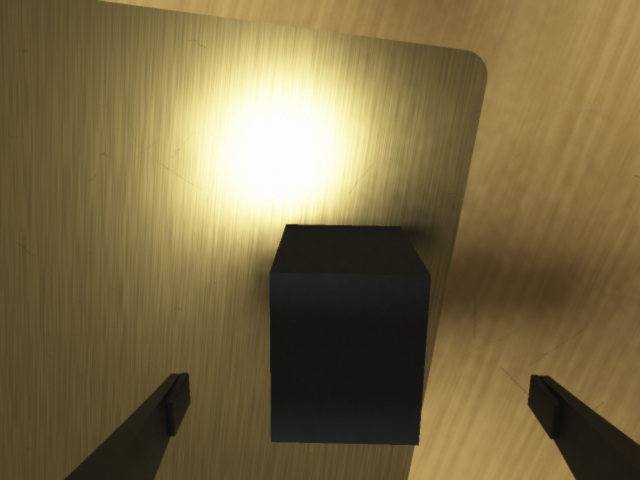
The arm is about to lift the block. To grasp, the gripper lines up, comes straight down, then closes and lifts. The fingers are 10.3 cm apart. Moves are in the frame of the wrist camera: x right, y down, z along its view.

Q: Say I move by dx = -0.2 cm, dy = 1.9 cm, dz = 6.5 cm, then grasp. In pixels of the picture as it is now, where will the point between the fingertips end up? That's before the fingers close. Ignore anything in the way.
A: (342, 390)

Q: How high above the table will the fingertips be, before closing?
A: 2.6 cm

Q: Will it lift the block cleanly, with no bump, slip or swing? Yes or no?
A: Yes
